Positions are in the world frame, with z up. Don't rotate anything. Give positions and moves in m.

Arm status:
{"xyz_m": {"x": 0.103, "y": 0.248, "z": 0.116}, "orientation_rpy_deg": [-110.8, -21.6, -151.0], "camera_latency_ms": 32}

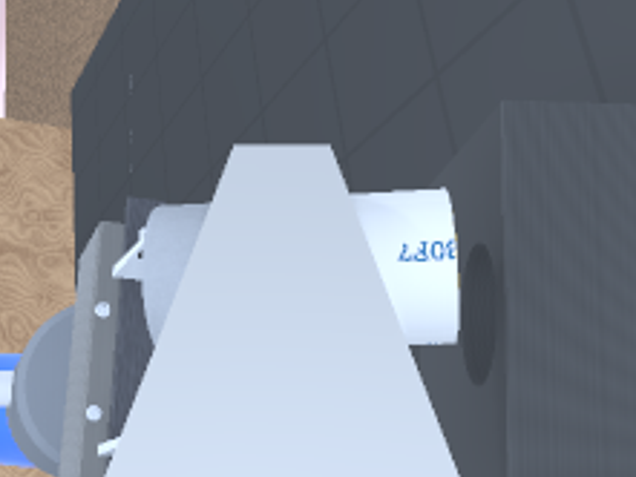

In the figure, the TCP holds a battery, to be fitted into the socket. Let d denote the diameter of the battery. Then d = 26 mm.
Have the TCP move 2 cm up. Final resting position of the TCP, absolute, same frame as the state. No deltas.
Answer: {"x": 0.103, "y": 0.248, "z": 0.136}
